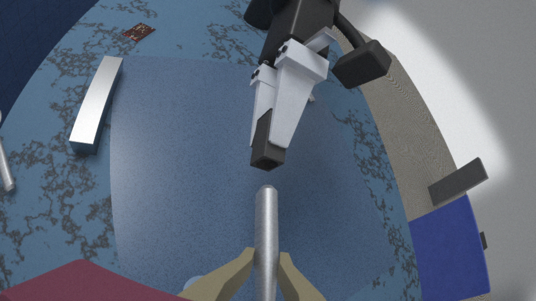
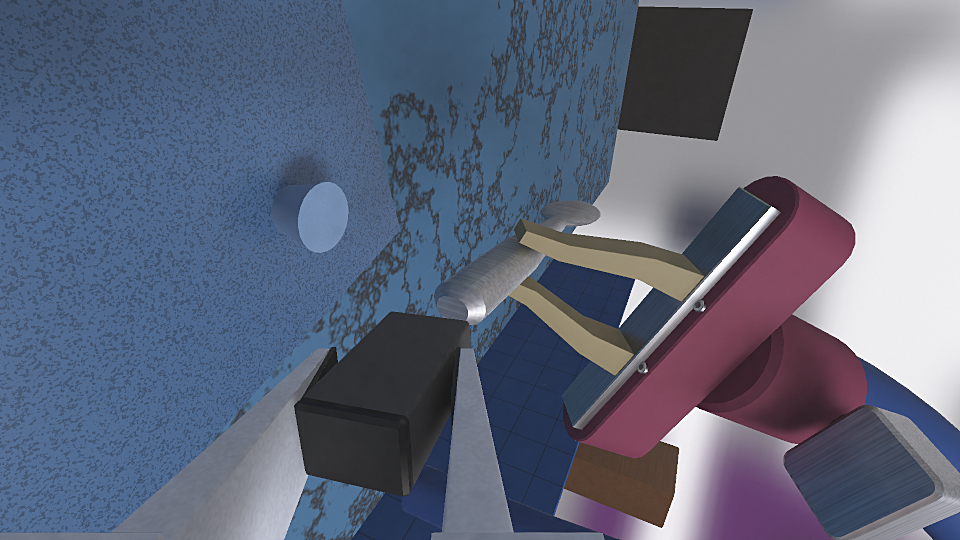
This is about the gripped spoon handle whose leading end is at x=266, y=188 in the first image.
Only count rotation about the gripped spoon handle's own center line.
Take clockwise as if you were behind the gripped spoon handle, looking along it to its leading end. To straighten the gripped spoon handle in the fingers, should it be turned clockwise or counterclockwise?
Counterclockwise
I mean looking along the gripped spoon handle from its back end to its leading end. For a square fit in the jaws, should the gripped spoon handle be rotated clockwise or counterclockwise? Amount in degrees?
Counterclockwise, 24 deg
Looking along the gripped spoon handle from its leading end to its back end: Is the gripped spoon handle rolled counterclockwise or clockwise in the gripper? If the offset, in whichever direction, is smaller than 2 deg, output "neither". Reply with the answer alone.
Counterclockwise
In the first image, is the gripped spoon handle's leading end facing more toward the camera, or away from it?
Away
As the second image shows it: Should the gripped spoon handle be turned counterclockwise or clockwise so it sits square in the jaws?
Clockwise
